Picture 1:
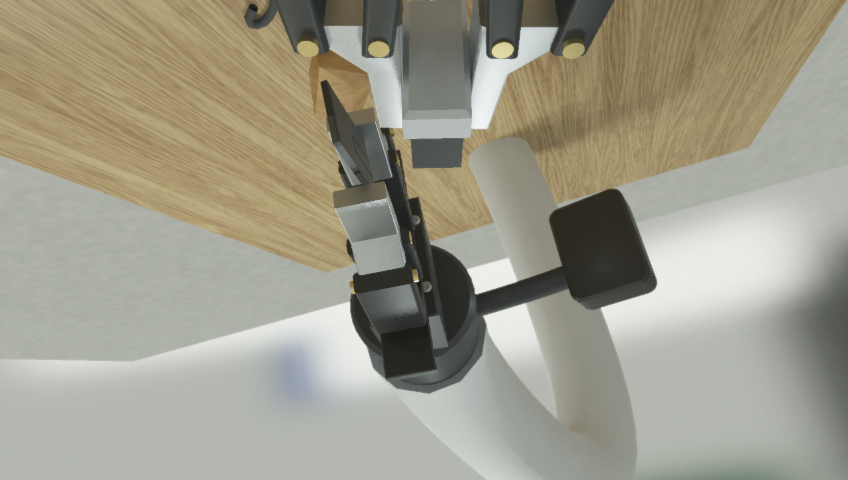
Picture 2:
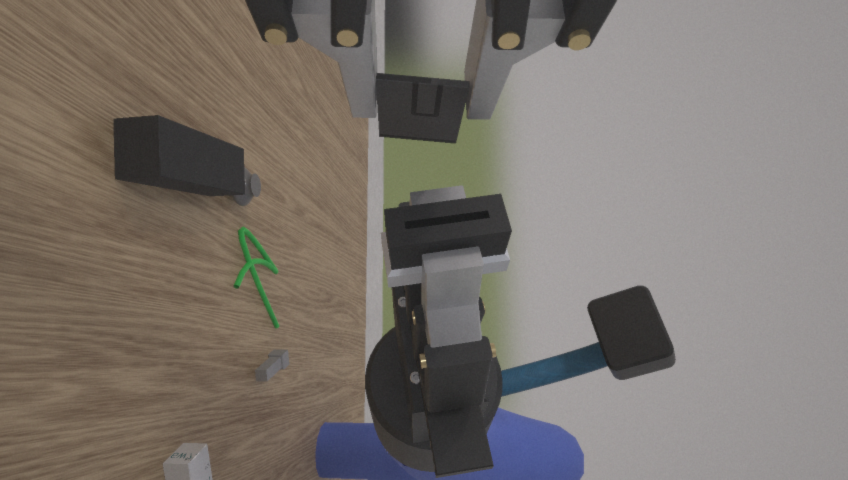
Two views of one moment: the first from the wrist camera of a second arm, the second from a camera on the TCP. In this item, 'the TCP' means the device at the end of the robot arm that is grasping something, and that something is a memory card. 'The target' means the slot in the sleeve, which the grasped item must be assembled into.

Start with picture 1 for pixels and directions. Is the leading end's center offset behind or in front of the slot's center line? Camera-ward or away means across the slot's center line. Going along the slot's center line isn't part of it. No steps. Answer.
behind

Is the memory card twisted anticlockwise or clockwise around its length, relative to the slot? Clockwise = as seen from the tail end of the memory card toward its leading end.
clockwise

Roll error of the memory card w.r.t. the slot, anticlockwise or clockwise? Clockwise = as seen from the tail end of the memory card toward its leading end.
clockwise

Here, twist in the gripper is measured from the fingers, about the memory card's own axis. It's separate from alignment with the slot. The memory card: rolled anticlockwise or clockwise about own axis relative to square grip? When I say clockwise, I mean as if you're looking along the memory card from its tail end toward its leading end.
clockwise

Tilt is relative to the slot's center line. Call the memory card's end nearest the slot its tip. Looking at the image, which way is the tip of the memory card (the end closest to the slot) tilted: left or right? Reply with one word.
left

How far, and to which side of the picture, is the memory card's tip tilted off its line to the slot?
13.9° to the left

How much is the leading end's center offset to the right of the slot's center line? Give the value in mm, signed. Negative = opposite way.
-30

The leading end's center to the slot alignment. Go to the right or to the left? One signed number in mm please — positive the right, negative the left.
30
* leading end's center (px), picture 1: (329, 110)
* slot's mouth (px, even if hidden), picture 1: (436, 115)
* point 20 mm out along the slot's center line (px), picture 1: (436, 156)
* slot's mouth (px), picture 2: (447, 219)
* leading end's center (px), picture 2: (417, 137)
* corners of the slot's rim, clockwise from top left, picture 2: (404, 221), (487, 210), (489, 217), (405, 229)
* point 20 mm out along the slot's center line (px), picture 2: (451, 177)
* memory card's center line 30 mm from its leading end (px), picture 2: (422, 84)
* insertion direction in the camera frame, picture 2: [0.01, 0.50, 0.87]
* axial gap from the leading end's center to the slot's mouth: 1 mm
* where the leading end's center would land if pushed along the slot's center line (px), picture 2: (417, 139)
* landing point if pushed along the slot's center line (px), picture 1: (328, 108)

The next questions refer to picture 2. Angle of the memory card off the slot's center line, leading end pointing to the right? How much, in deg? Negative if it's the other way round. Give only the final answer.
-2.5

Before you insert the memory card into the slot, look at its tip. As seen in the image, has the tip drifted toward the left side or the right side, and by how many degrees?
The left side, 2.5 degrees
